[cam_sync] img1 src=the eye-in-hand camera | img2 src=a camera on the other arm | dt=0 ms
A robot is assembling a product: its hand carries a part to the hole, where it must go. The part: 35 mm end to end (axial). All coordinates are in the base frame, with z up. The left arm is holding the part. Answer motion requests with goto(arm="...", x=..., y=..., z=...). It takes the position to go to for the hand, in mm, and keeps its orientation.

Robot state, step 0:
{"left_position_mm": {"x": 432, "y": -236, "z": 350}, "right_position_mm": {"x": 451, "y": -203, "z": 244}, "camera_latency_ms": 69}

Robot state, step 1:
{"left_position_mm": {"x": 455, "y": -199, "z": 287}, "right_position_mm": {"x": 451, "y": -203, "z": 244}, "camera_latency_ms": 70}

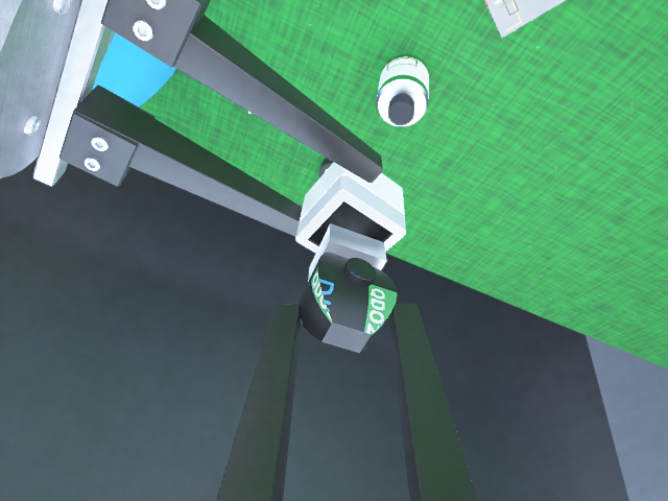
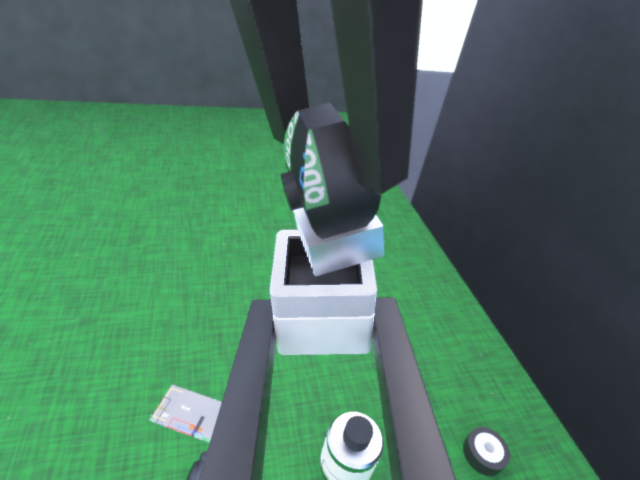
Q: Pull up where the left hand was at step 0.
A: {"x": 432, "y": -236, "z": 350}
